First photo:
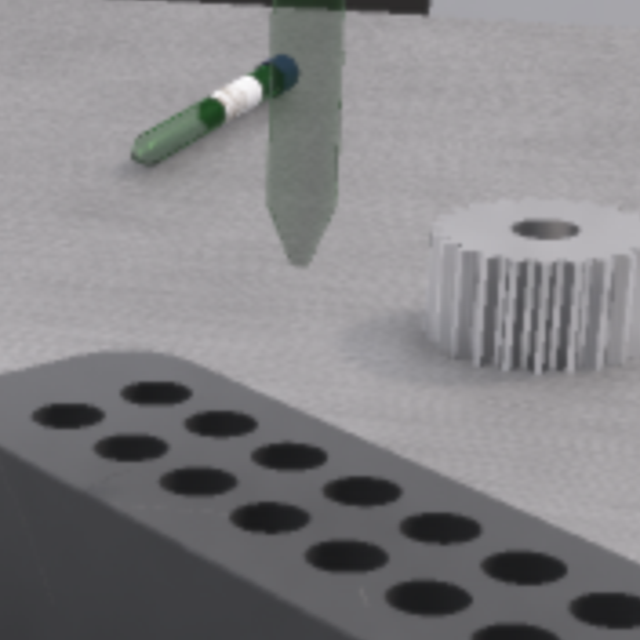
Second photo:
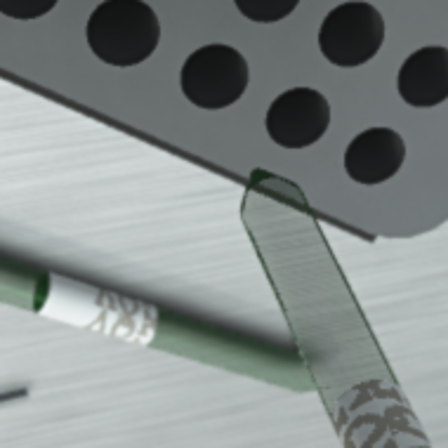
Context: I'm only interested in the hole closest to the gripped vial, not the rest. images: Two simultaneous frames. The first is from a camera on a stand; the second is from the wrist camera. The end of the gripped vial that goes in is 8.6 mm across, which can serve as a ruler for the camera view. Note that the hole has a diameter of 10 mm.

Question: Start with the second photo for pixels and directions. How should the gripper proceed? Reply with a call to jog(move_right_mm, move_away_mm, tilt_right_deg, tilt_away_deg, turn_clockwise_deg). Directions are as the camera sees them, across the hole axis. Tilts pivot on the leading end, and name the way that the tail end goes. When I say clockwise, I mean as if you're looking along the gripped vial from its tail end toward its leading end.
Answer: jog(0.4, -0.2, 0, 0, 0)
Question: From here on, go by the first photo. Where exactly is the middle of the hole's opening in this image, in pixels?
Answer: (289, 456)
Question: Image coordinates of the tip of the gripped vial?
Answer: (299, 265)
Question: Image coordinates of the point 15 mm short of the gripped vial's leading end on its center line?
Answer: (303, 144)
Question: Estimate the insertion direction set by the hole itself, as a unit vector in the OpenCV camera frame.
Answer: [0.03, 0.87, 0.48]
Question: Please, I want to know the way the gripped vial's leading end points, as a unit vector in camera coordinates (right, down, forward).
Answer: [0.03, 0.87, 0.48]
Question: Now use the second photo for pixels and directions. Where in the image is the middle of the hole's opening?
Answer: (214, 77)
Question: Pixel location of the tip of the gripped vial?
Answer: (257, 175)
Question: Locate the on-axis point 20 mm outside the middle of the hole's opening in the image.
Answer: (249, 151)
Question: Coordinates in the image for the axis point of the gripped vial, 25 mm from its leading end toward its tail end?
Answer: (310, 287)
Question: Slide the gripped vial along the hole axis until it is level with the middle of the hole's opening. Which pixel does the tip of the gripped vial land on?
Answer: (212, 79)
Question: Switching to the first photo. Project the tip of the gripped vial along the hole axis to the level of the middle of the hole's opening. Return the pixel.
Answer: (292, 455)
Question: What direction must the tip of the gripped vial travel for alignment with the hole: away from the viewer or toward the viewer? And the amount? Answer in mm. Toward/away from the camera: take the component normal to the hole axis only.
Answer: 0 mm
